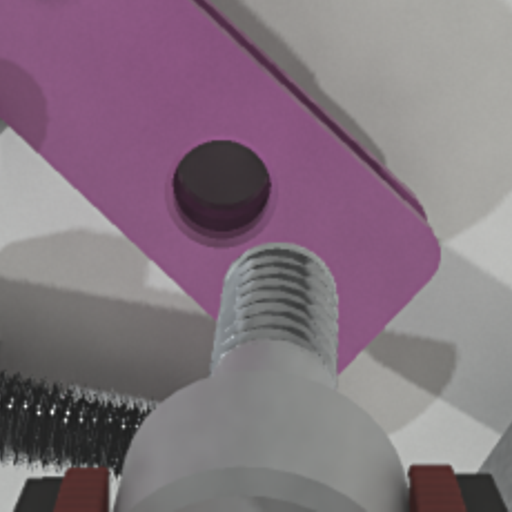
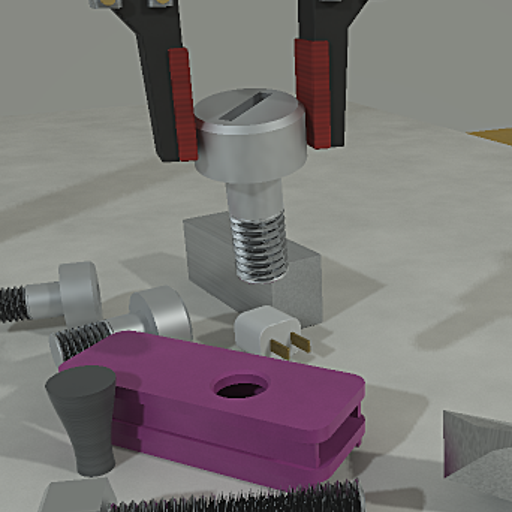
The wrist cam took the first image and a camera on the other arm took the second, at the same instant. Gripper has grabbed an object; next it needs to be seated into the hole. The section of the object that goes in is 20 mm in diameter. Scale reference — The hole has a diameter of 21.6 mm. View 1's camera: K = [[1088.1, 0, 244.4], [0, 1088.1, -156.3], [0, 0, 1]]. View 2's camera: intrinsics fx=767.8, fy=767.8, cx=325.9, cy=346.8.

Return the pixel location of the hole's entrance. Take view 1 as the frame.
(221, 191)
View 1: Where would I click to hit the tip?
(280, 290)
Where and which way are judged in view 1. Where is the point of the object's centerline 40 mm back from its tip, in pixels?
(266, 469)
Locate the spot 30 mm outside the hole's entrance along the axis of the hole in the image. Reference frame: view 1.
(216, 246)
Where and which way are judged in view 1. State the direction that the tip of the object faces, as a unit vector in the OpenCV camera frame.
[0.08, -0.21, 0.97]
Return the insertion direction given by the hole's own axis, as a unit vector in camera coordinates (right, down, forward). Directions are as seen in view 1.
[0.01, -0.02, 1.00]
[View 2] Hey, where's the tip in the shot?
(262, 271)
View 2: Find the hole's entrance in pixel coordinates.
(240, 383)
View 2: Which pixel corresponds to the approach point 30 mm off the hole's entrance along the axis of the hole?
(234, 313)
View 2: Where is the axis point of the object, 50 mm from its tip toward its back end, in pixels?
(249, 143)
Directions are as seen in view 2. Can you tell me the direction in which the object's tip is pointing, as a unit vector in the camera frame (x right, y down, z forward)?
[0.03, 0.79, 0.61]
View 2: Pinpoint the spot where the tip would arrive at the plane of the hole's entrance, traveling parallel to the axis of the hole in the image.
(269, 380)
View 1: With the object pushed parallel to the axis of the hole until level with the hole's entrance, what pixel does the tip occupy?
(274, 198)
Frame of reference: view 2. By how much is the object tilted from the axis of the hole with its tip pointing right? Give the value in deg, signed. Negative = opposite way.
2
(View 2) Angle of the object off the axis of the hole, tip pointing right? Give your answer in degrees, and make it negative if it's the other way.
2
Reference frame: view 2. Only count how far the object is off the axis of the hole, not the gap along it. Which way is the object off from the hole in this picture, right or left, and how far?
Right, 11.5 mm
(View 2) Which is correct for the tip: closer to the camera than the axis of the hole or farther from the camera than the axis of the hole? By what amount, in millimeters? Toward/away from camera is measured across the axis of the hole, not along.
farther, 0.9 mm
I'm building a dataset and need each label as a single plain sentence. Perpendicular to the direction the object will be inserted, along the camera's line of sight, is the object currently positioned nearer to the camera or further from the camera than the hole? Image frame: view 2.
It is positioned further from the camera.
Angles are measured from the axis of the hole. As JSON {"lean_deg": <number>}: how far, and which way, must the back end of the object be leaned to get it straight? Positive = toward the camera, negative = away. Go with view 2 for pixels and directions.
{"lean_deg": -12}
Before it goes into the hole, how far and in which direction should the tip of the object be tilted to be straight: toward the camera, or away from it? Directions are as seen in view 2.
12° toward the camera
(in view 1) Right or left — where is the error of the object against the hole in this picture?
Right
